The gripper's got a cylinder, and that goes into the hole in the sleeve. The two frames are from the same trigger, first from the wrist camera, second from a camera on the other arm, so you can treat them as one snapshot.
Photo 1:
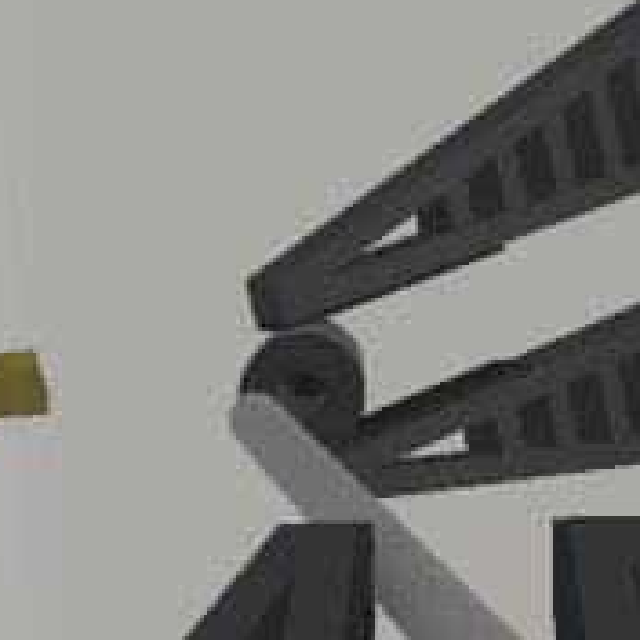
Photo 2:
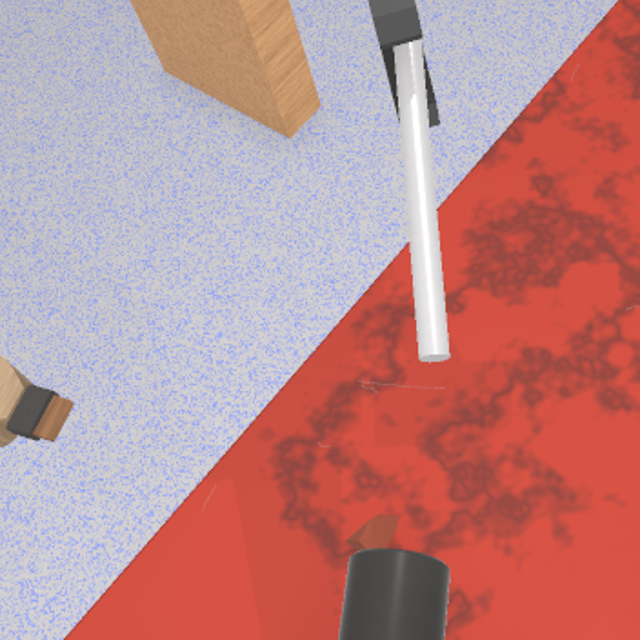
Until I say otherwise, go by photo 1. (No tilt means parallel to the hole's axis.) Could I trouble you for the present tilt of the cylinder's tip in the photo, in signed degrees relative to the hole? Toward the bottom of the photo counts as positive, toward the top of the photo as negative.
-7°
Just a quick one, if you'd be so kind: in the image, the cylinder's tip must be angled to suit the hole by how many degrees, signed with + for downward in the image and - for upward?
+7°
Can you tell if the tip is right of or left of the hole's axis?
left
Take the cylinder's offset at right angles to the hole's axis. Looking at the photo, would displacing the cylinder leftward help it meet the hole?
No
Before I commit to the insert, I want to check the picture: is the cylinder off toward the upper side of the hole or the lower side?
It's off toward the upper side in the picture.
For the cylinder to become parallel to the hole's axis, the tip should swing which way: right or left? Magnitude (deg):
15° right
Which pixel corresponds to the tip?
(254, 418)
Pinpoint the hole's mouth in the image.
(301, 396)
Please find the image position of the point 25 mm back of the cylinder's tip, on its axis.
(333, 502)
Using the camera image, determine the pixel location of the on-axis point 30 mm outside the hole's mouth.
(290, 431)
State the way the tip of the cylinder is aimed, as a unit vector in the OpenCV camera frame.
[-0.32, -0.02, 0.95]
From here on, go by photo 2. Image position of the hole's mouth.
(399, 562)
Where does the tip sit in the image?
(434, 358)
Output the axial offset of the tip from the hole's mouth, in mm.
30
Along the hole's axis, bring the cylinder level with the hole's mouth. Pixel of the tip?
(412, 569)
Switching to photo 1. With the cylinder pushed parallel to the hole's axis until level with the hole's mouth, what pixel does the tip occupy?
(272, 385)
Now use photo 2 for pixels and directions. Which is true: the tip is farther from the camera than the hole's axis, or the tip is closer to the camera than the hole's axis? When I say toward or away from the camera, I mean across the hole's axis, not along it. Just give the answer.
farther
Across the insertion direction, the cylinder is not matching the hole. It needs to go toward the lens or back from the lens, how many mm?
Toward the lens, 3 mm.
